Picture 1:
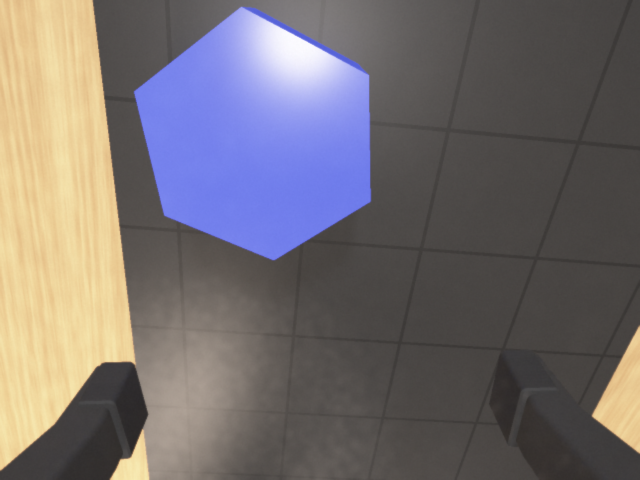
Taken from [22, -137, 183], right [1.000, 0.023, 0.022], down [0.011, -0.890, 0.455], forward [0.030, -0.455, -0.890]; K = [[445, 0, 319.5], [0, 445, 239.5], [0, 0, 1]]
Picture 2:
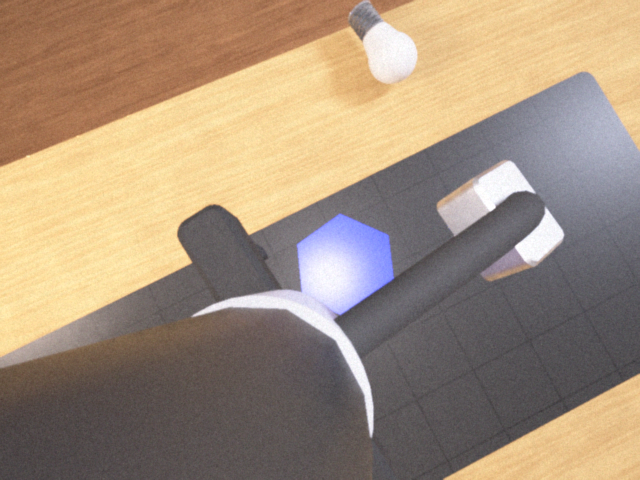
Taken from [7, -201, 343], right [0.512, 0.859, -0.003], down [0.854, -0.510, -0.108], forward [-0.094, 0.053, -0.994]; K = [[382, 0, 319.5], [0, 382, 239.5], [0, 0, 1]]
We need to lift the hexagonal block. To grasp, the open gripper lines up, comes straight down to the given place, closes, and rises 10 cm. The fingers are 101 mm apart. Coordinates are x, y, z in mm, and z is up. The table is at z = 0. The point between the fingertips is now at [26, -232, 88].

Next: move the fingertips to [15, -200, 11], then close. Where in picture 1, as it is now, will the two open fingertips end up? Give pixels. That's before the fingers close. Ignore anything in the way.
[165, 188] and [412, 182]

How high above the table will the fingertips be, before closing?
11 mm

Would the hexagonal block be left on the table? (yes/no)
no

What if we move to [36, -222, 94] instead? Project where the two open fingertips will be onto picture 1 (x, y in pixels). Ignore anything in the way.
[164, 381] and [545, 369]

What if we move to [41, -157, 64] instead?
[185, 106] and [574, 98]

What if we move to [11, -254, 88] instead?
[104, 443] and [431, 433]

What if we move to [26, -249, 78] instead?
[160, 407] and [472, 398]

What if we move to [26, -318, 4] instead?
[219, 390] and [404, 384]

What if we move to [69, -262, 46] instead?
[296, 367] and [545, 360]

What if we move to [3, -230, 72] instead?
[83, 346] and [404, 337]
